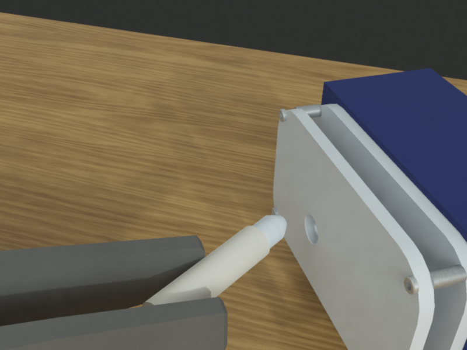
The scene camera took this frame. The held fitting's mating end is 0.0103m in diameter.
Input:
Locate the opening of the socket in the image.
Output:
(311, 229)

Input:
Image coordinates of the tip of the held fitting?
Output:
(280, 221)

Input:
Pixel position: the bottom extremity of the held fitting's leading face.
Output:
(283, 228)

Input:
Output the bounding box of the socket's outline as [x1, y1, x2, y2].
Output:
[305, 214, 317, 243]

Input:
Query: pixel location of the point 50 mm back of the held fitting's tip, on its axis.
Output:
(185, 296)

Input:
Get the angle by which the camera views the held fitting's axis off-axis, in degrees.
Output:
50 deg

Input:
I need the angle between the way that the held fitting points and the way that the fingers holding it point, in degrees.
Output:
33 deg

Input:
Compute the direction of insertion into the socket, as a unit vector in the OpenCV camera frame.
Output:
[0.95, -0.16, 0.26]

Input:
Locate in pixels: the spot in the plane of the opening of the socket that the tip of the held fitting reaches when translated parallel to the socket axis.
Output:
(307, 216)

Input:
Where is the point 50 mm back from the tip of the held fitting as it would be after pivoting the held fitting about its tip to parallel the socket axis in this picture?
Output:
(146, 247)

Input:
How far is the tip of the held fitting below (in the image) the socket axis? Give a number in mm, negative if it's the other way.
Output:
-5

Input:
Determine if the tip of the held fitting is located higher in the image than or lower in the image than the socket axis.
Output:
higher

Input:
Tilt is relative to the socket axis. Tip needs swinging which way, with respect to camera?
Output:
Toward the camera.

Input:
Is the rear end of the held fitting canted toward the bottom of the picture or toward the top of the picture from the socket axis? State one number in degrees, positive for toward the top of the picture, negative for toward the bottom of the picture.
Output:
-21

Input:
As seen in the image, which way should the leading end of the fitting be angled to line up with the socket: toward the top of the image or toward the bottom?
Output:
bottom
